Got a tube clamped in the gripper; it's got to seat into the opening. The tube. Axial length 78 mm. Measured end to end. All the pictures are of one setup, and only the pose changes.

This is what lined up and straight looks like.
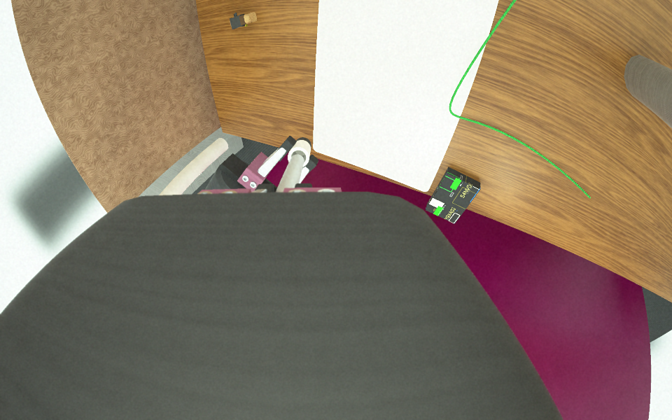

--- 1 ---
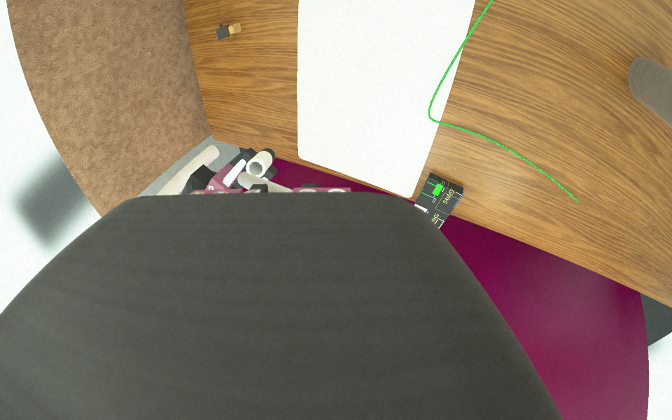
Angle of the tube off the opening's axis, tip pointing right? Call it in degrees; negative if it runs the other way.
-31
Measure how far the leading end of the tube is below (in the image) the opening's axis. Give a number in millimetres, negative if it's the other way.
0.0
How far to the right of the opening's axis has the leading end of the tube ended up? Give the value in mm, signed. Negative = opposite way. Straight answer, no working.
-1.6
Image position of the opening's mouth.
(255, 168)
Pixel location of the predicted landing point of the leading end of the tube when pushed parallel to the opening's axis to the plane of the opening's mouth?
(253, 168)
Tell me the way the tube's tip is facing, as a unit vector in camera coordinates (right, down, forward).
[-0.57, -0.23, 0.79]

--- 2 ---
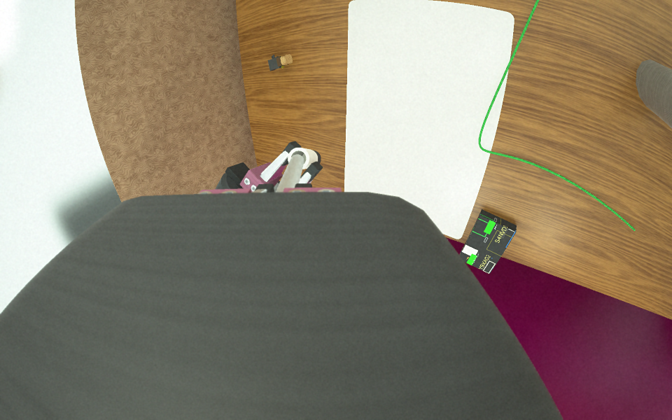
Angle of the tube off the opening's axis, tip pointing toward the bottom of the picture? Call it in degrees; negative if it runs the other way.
-14
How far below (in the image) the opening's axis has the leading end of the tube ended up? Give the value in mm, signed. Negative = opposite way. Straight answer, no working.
1.8
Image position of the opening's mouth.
(298, 158)
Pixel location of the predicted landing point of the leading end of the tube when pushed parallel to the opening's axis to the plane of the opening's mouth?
(298, 161)
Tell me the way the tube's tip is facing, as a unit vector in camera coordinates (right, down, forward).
[-0.06, -0.43, 0.90]

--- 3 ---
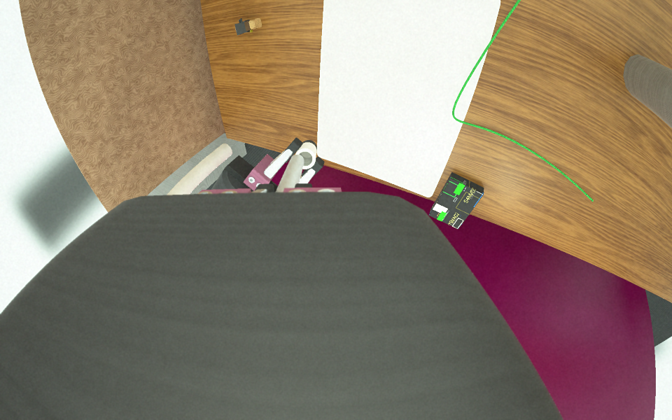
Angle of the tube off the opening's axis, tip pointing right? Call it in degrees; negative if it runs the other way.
-1
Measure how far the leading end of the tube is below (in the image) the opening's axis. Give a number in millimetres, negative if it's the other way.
-1.1
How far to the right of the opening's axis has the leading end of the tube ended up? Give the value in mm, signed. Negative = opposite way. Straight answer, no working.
-4.5
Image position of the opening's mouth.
(304, 158)
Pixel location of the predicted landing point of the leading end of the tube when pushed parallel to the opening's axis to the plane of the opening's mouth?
(298, 157)
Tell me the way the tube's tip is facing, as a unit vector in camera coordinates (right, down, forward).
[-0.06, -0.43, 0.90]

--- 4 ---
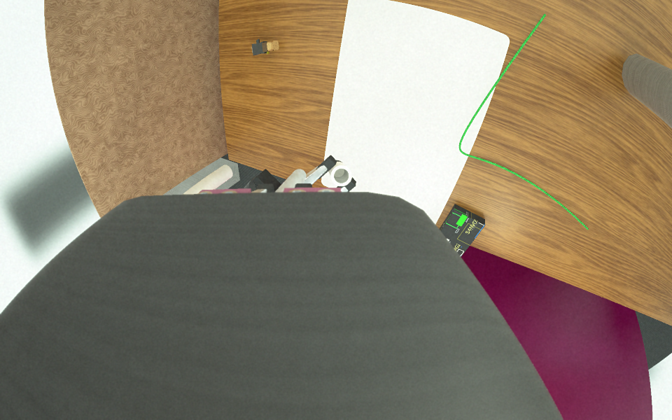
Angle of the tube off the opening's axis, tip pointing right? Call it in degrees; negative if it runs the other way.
2
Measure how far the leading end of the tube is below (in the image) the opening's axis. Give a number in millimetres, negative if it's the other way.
-1.9
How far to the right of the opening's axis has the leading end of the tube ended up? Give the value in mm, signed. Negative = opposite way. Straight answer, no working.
-30.3
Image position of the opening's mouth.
(341, 175)
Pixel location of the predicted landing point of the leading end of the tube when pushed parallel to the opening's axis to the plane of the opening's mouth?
(300, 174)
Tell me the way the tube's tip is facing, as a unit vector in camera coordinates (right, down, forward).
[-0.04, -0.27, 0.96]
